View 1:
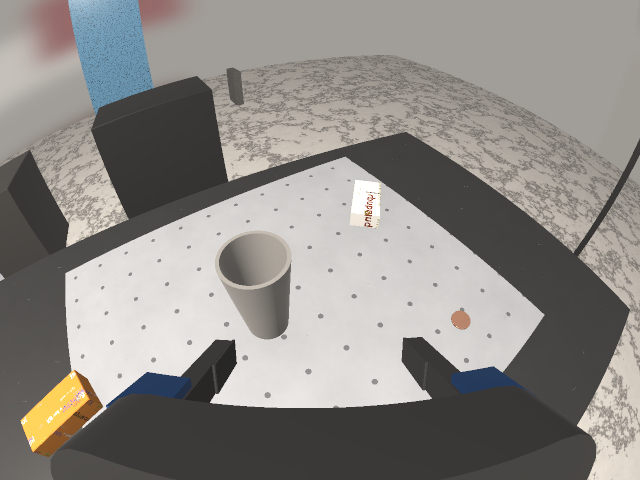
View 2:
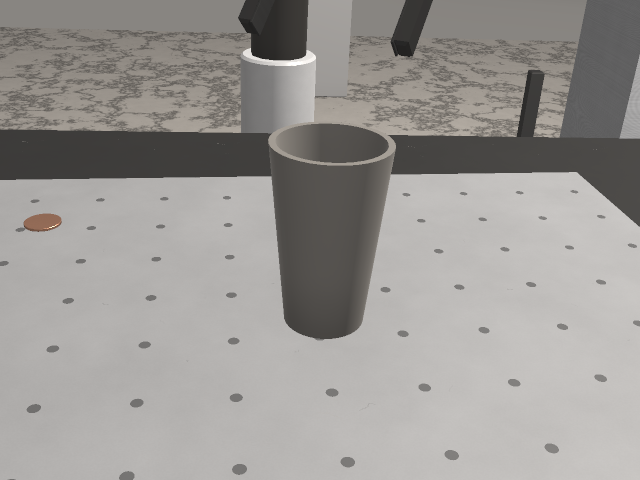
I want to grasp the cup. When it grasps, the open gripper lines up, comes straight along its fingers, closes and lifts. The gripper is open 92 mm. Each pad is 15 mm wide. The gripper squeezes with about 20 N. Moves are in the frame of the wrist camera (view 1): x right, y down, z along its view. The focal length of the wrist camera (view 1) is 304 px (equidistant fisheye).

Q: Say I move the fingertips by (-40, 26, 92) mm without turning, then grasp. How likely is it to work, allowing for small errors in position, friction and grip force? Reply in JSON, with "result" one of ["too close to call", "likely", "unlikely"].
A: {"result": "unlikely"}
